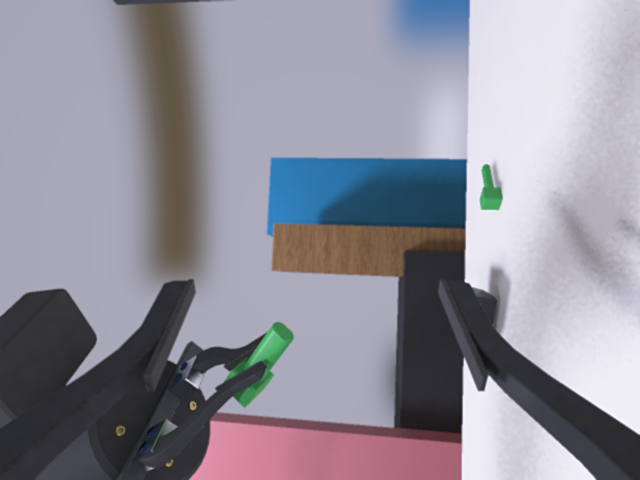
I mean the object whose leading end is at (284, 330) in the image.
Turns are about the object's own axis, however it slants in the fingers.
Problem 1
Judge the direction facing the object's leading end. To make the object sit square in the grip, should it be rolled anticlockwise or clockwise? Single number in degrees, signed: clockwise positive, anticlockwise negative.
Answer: -24
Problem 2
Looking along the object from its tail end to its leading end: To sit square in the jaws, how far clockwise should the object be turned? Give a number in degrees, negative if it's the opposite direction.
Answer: 24
